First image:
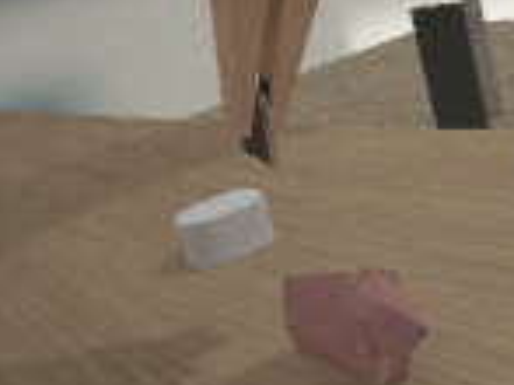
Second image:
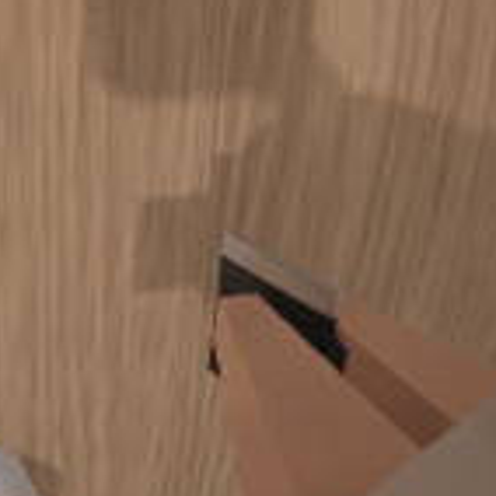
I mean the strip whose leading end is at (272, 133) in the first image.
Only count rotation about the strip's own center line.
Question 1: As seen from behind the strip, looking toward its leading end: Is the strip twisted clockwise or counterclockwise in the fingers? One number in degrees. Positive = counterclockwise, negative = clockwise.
-17
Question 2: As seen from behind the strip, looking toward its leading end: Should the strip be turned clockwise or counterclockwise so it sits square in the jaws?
Counterclockwise
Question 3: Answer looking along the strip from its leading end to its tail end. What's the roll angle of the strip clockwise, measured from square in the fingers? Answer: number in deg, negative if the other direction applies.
-17
